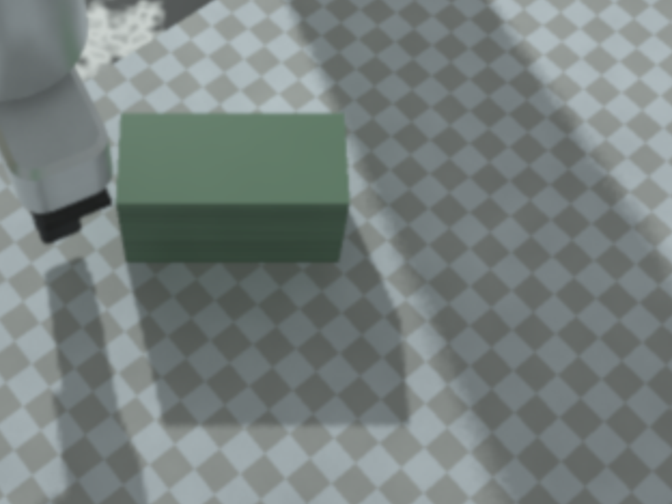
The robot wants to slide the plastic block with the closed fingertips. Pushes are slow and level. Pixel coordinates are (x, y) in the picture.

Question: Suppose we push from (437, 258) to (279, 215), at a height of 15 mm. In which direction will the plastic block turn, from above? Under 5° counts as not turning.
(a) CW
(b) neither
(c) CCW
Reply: b
